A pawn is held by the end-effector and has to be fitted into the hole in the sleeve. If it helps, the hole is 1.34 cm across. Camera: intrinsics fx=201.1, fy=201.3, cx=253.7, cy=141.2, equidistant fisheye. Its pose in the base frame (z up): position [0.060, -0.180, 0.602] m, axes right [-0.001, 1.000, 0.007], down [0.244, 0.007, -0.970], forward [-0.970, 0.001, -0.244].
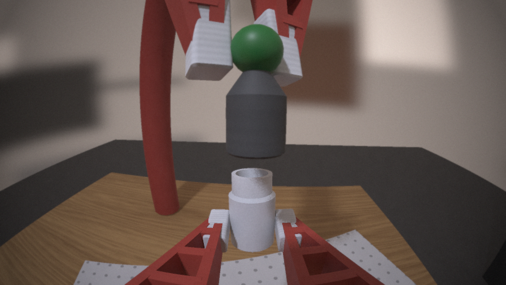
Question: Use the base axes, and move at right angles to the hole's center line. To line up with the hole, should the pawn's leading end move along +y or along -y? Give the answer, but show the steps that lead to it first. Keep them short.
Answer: Move right ≈ -1.1 mm, along [-0.01, 1.00, 0.01]
Move to the far side ≈ 36.2 mm, along [-0.99, -0.01, -0.14]
y: -1.1 × 1.0 + 36.2 × -0.01 = -1.5 mm
=> -y

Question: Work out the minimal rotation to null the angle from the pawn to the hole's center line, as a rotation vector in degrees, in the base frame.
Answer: [1, -3, 0]

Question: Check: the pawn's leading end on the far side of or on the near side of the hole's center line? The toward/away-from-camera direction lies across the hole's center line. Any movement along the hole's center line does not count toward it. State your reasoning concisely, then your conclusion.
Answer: Leading end at (255, 152), hole at (251, 173)
Gap along the axis ≈ 14.4 mm
Pushed straight in, it lands at (255, 212)
Its miss has a component of 37.1 px to the near side
Scale that way ≈ 1.02 px/mm
Offset = 37.1 / 1.02 = 36.4 mm
=> near side

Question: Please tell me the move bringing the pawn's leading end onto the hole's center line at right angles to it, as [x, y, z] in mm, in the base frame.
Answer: [-35.9, -1.3, -5.0]

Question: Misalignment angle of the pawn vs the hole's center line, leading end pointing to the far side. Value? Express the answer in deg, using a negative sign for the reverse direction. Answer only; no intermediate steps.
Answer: 3

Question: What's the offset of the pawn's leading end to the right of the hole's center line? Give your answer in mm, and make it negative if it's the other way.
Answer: 1.1

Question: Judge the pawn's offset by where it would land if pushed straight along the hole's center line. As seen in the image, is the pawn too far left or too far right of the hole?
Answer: Too far right

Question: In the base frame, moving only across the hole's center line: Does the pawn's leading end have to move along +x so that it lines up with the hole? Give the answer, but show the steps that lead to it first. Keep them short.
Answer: Move right ≈ -1.1 mm, along [-0.01, 1.00, 0.01]
Move to the far side ≈ 36.2 mm, along [-0.99, -0.01, -0.14]
x: -1.1 × -0.01 + 36.2 × -0.99 = -35.8 mm
=> no

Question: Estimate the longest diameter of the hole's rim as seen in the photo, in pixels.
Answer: 33

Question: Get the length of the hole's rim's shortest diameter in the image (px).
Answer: 9

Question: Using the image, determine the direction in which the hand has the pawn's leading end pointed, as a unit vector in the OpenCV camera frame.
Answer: [-0.01, 0.99, 0.17]

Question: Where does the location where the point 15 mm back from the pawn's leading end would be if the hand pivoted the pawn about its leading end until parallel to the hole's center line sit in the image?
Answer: (255, 83)

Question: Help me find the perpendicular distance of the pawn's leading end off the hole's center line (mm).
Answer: 36.3
